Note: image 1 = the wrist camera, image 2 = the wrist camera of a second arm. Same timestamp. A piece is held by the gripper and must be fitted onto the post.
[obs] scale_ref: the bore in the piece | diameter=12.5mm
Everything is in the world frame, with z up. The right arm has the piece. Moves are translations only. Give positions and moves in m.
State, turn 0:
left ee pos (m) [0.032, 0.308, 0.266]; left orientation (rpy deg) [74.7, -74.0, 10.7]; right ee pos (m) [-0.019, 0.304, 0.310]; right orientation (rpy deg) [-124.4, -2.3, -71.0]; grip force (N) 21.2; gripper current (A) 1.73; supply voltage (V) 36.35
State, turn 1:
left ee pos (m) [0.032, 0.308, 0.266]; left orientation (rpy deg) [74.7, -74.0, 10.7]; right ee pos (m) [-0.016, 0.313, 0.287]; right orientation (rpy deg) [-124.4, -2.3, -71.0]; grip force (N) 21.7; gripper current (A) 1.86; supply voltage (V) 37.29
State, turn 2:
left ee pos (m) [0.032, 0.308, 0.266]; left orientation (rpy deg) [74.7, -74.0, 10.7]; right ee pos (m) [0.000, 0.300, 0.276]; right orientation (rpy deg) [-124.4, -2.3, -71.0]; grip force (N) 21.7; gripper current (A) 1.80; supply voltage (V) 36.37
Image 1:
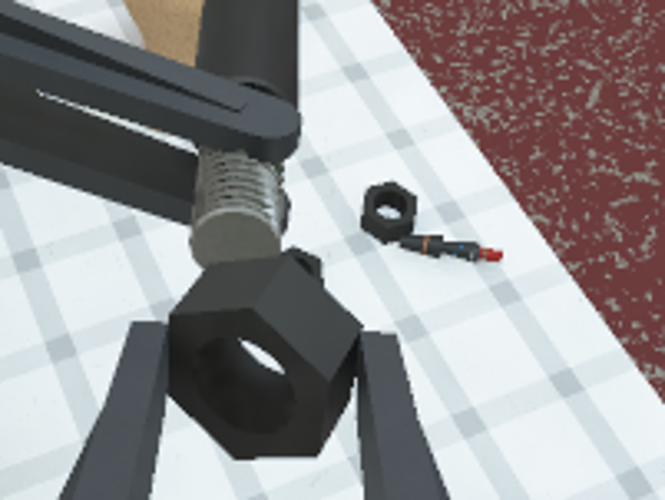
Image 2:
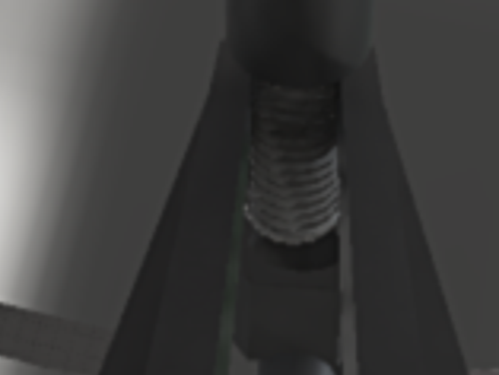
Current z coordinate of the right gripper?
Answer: 0.276
